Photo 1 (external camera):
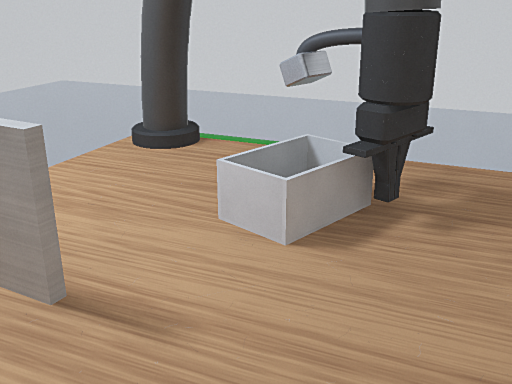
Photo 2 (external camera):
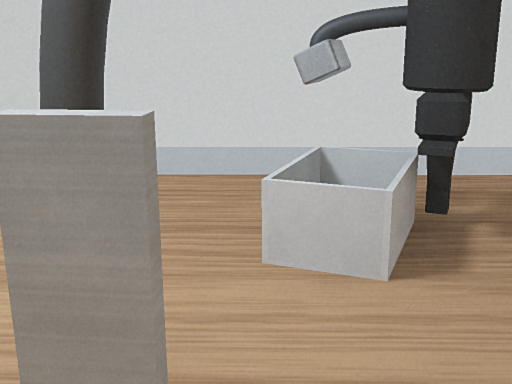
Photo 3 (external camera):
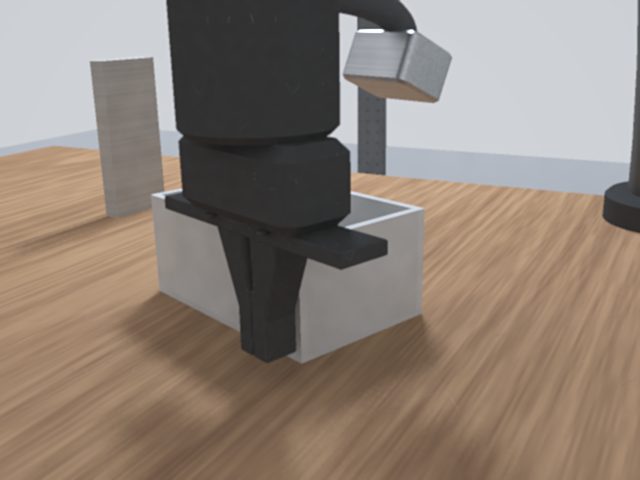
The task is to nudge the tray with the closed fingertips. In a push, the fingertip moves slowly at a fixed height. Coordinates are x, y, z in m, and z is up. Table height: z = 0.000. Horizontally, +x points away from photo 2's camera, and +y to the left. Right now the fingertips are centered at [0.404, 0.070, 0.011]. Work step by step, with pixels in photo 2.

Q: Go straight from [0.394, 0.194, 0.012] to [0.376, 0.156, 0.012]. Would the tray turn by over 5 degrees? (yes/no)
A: Center of mass: [346, 210]
Path: [273, 214] to [327, 221]
The line of the push goes through the center of mass.
That leaves almost no lever to turn it.
Answer: no
